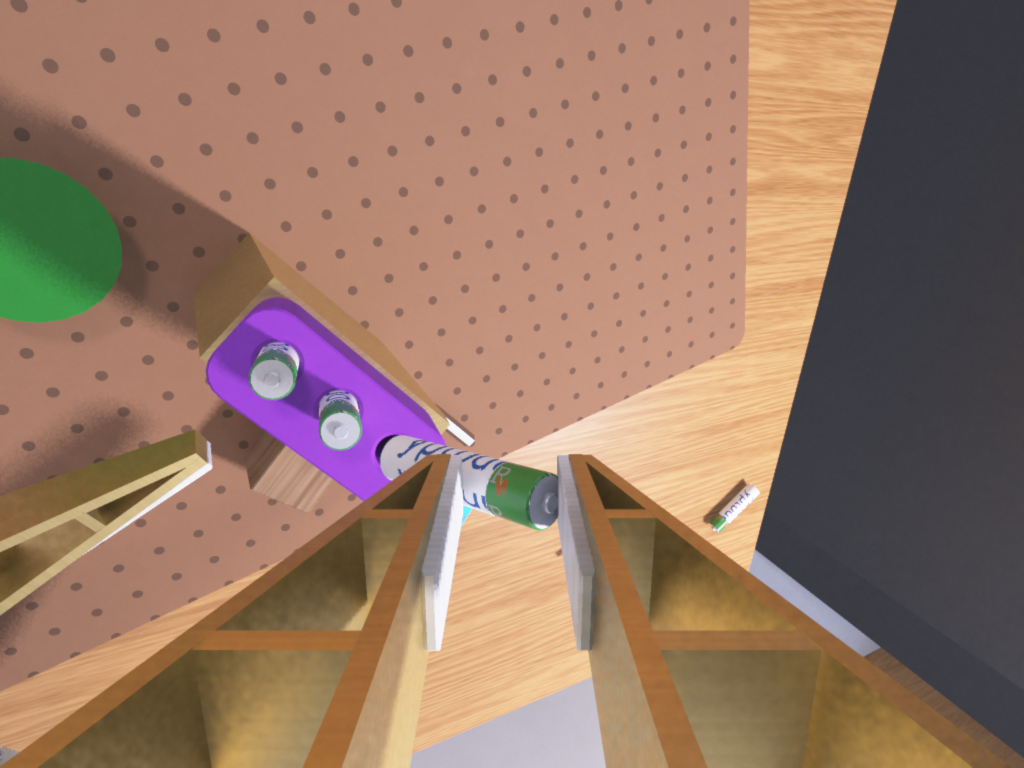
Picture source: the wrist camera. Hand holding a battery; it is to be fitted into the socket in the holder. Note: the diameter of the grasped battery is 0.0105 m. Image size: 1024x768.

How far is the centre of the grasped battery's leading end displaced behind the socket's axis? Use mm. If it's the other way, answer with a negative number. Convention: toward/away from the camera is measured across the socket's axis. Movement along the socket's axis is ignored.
-13.2
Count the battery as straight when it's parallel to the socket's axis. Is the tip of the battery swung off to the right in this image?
No.
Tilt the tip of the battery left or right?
Right
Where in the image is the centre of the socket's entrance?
(394, 453)
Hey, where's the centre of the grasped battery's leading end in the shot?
(398, 457)
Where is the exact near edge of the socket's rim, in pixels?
(389, 436)
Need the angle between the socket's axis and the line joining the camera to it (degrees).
20.9 degrees
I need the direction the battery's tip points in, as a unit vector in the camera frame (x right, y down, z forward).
[-0.73, -0.10, 0.68]
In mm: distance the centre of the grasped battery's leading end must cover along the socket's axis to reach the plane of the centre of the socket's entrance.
37.9 mm
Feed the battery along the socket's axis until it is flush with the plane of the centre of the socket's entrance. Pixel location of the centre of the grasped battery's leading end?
(383, 412)
